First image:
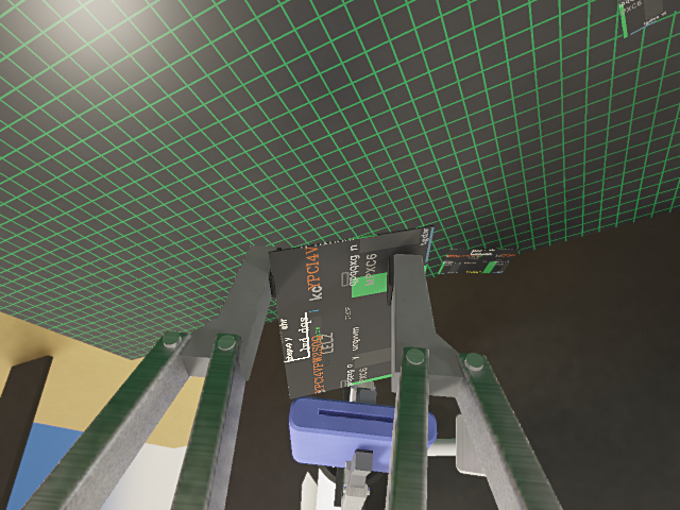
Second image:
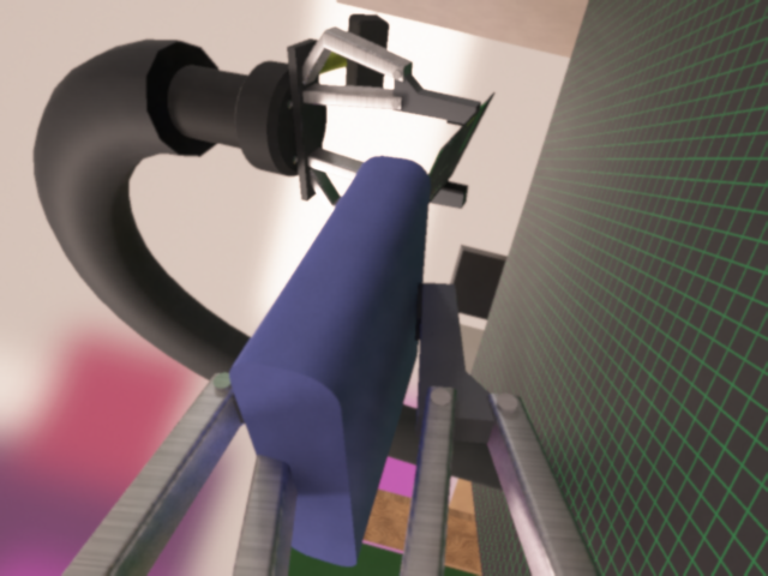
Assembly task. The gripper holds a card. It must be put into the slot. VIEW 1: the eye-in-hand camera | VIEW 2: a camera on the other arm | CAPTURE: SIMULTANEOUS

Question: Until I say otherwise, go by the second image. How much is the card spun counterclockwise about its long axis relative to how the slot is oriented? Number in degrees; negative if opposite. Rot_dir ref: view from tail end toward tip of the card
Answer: 19

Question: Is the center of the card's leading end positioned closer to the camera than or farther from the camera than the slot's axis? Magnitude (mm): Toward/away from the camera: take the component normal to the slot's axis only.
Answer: 16.2 mm farther

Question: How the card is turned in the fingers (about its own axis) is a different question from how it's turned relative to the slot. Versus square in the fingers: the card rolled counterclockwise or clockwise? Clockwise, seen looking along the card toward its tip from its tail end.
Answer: counterclockwise

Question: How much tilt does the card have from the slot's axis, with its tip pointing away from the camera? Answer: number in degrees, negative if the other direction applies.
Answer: -1

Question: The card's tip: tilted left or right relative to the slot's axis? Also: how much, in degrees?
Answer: 10° left

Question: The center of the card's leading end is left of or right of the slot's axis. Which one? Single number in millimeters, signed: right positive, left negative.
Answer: -4.0

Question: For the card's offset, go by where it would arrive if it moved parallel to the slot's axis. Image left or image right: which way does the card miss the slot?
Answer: Image left

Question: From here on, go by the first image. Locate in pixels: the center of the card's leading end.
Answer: [349, 385]

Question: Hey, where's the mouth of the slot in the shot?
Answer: [366, 416]

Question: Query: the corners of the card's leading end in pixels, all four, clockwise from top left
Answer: [292, 397], [402, 372], [403, 374], [293, 398]

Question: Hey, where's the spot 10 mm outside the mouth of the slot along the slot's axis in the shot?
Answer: [368, 411]

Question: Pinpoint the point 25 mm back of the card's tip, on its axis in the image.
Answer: [350, 352]

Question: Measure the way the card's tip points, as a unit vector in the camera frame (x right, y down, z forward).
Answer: [0.00, 0.74, 0.68]

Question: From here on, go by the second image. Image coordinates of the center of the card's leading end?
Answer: [415, 202]

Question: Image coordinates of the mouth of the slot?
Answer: [398, 271]

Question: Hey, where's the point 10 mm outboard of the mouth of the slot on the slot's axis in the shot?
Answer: [405, 252]

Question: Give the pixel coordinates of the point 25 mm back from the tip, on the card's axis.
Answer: [435, 179]

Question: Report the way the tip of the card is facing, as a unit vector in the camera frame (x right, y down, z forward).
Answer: [-0.42, 0.57, -0.71]

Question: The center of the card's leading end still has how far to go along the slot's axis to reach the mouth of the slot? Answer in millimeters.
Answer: 64.4 mm

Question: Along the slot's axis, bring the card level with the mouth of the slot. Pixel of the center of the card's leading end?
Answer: [374, 298]

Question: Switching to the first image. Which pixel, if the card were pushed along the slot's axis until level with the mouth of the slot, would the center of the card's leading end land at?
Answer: [340, 428]
